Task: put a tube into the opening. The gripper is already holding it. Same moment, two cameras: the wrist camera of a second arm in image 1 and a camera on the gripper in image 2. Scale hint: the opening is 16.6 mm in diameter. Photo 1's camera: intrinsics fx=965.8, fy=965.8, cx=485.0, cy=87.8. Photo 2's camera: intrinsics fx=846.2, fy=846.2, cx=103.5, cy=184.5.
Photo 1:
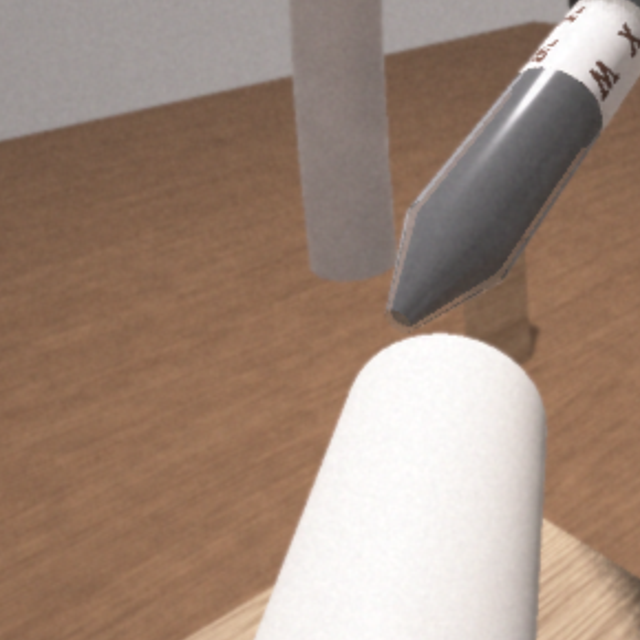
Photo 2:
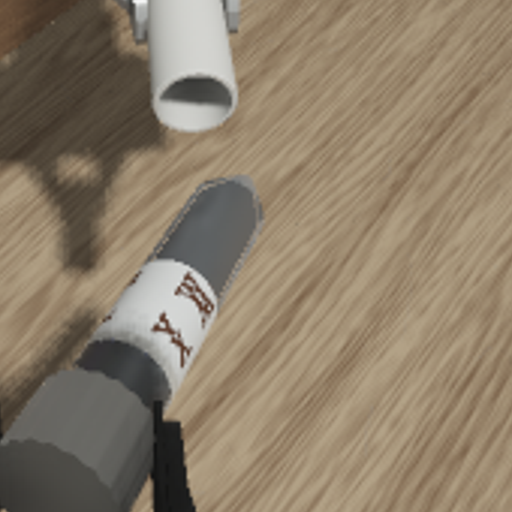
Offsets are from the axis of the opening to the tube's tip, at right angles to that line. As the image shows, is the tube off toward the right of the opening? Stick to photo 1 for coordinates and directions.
No

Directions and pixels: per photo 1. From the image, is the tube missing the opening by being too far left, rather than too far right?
Yes

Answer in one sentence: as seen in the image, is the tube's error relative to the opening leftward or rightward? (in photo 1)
Its error is leftward.

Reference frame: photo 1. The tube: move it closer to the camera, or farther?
Closer

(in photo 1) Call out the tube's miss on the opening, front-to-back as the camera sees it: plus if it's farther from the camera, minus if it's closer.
+4.5 mm

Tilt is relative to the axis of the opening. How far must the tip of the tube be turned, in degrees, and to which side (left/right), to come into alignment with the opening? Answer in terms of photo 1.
17 degrees, right

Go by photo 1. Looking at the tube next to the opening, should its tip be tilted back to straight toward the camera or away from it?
Its tip should be tilted back toward the camera.

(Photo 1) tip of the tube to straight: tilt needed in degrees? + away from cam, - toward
-27°
